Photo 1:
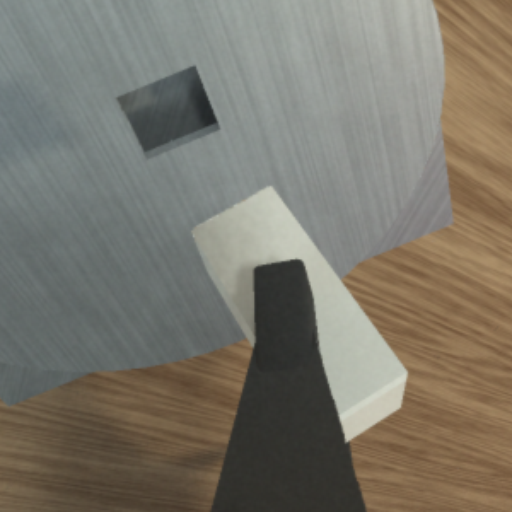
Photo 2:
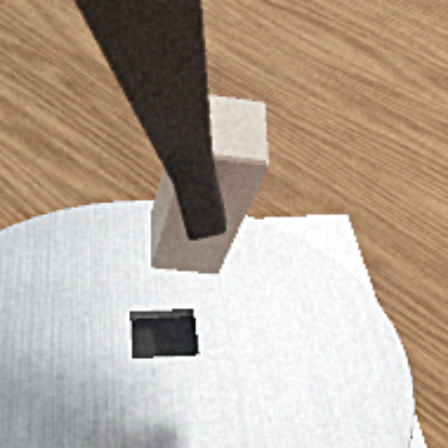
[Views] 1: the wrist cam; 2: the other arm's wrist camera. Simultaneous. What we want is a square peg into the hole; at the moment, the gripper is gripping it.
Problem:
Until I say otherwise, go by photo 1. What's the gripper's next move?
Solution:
Swing the square peg's tail end 11° left and 15° closer to the camera, pivoting on its tip. Roll it 3° counterclockwise, as seen from its tail end. Shift the square peg 5 mm left and 5 mm closer to the camera. Then guide it straight in.
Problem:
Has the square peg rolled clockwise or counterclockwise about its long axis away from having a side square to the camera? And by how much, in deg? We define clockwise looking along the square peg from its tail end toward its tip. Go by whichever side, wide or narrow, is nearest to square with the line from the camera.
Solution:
9° clockwise
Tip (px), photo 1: [236, 227]
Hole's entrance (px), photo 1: [169, 114]
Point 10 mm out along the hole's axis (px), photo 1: [179, 141]
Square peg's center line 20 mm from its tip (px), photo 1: [297, 320]
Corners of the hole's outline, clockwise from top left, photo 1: [115, 98], [195, 65], [220, 129], [146, 159]
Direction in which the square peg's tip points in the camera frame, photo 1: [-0.47, -0.68, 0.57]
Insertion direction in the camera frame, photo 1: [-0.24, -0.58, 0.78]
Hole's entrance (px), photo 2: [164, 332]
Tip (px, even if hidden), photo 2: [183, 244]
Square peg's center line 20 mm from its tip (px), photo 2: [204, 187]
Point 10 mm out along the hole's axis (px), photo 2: [163, 305]
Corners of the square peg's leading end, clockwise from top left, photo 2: [153, 215], [213, 222], [214, 273], [152, 267]
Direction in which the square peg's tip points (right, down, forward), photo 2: [-0.15, 0.40, 0.90]
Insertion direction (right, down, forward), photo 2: [0.04, 0.63, 0.77]
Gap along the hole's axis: 33 mm
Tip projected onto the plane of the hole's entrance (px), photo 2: [181, 345]
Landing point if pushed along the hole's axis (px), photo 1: [196, 124]
